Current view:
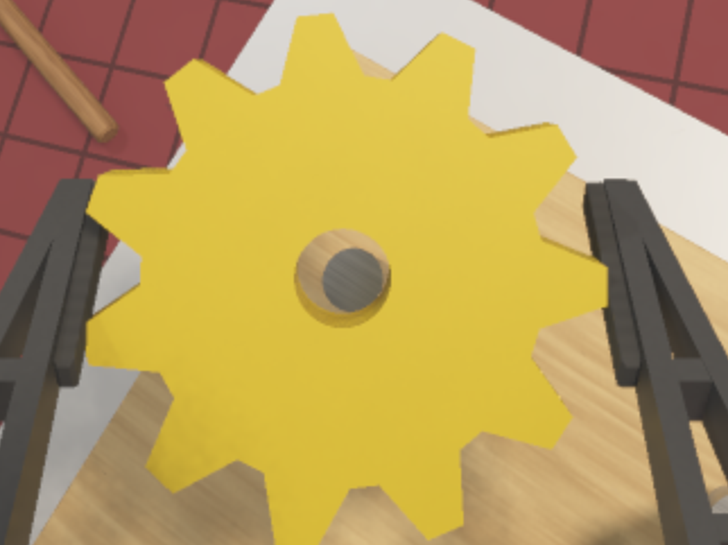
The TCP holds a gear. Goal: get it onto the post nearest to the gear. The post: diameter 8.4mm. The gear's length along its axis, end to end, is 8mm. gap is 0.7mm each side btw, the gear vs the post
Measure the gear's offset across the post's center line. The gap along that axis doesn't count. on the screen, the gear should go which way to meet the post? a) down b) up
b

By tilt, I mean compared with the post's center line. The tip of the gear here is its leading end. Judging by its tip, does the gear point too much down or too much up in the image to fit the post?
up

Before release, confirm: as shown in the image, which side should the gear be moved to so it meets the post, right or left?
Left

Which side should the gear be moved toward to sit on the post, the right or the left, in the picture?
left

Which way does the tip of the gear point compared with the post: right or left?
Left
